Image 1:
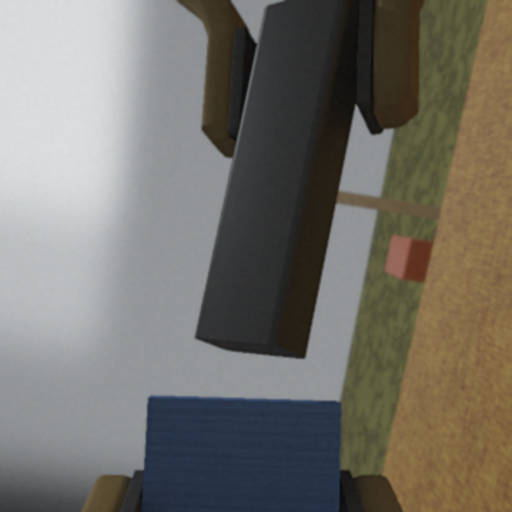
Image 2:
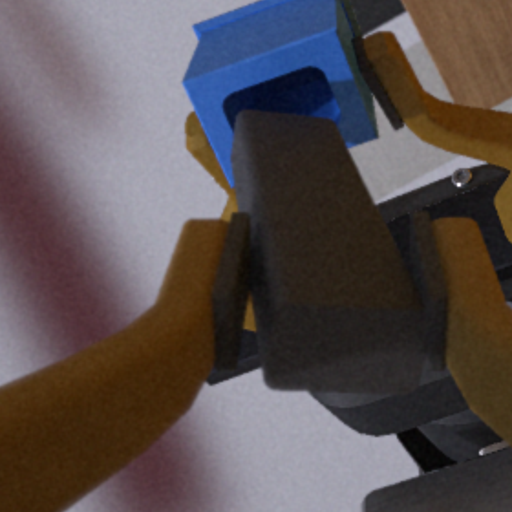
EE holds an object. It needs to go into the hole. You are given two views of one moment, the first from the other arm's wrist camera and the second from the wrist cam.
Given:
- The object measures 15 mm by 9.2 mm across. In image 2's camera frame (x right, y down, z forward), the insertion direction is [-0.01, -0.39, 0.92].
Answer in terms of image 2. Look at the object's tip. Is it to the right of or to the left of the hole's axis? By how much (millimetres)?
Right, 0.7 mm

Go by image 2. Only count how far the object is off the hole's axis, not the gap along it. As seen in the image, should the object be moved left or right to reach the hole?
Left

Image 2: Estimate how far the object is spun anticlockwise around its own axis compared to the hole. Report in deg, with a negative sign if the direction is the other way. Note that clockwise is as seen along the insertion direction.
-30

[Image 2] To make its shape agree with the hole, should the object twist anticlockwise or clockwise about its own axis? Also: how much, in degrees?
Anticlockwise, 30°

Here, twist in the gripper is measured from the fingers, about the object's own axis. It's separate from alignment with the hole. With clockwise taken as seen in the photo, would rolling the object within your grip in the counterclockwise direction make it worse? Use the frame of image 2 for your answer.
No

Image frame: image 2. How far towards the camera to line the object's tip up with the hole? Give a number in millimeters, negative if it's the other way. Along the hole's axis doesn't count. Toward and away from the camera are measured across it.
1.7

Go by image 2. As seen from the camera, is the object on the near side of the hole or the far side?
far

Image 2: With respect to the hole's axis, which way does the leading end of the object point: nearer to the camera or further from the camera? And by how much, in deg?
Further, 4°

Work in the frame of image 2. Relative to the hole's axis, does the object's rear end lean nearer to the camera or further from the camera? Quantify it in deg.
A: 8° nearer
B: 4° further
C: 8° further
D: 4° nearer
D

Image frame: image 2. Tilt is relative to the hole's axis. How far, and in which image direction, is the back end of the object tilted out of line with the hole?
9° to the right

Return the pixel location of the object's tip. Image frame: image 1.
(249, 348)

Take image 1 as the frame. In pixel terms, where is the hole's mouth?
(248, 403)

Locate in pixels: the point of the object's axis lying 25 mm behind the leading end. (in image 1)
(283, 182)

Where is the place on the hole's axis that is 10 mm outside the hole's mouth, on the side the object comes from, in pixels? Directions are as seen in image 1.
(251, 335)

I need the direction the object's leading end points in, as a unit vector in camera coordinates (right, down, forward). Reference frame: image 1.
[-0.20, 0.98, -0.08]

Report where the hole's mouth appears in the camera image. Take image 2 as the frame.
(281, 111)

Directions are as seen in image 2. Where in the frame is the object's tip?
(283, 143)

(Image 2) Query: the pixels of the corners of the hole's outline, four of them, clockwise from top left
(217, 97), (320, 61), (345, 125), (245, 159)

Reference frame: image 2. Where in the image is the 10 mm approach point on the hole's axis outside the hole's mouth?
(279, 138)

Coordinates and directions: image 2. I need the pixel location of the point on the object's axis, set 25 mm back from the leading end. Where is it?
(307, 219)

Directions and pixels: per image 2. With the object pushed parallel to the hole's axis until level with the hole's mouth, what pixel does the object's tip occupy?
(285, 121)

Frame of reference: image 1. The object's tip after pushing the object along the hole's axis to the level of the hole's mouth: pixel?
(247, 402)
